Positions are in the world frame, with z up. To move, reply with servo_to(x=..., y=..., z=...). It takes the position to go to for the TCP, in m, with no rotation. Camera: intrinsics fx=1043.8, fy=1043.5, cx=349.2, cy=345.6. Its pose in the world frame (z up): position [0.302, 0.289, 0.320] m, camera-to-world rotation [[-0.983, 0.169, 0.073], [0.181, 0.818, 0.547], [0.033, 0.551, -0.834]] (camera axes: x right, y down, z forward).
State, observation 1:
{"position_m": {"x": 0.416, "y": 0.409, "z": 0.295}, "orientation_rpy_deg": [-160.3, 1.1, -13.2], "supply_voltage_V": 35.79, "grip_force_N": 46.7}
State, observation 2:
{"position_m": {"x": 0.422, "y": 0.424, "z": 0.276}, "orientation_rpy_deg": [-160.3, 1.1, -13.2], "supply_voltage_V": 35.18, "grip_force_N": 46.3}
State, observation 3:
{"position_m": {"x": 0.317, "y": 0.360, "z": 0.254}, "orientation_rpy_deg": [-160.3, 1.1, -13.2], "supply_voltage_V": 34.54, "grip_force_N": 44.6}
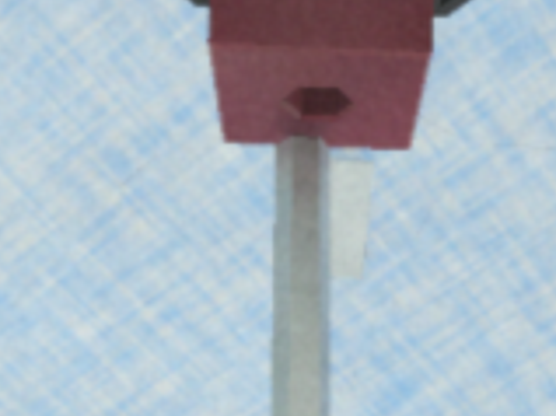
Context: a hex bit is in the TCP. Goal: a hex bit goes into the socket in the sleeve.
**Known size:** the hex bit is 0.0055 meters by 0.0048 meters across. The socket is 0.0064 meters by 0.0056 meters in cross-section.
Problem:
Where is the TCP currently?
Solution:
{"x": 0.317, "y": 0.360, "z": 0.254}
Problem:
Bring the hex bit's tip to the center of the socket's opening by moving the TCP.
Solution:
servo_to(x=0.315, y=0.355, z=0.256)
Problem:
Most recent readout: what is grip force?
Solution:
44.6 N
